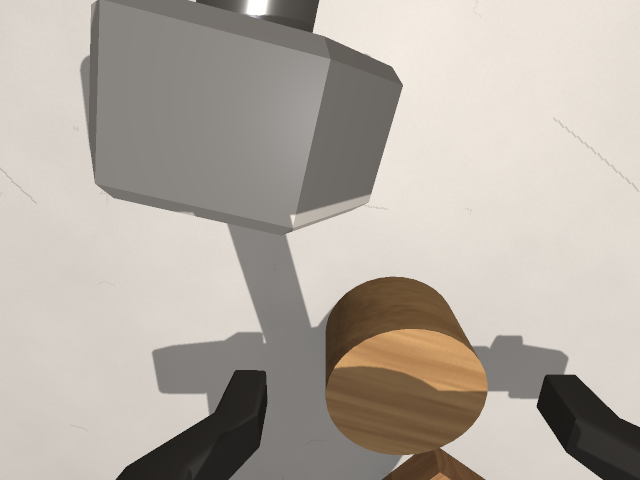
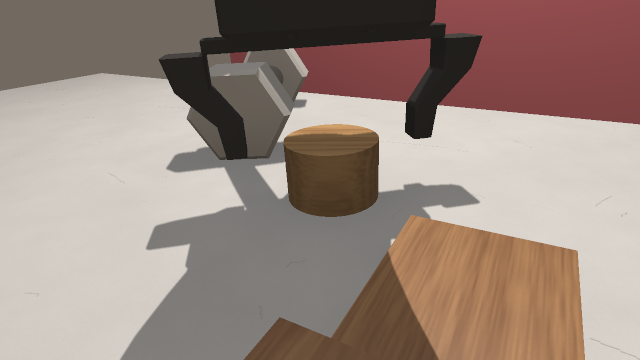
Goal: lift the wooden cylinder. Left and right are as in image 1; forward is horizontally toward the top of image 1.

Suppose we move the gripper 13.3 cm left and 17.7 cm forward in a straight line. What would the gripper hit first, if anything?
The dumbbell
